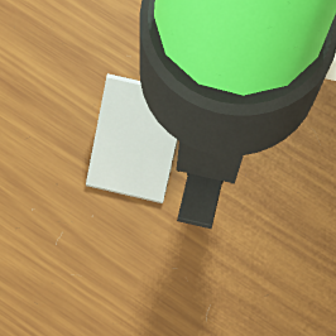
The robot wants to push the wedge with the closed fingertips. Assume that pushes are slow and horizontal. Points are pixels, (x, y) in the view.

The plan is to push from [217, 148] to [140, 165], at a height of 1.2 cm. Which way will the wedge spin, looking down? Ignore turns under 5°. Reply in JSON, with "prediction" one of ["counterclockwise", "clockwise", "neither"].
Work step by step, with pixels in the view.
In the view, it goes mostly left.
The center of mass is at [138, 130].
The push's line passes below the center of mass.
Pushing left, below the center of mass, turns it clockwise.
Answer: {"prediction": "clockwise"}
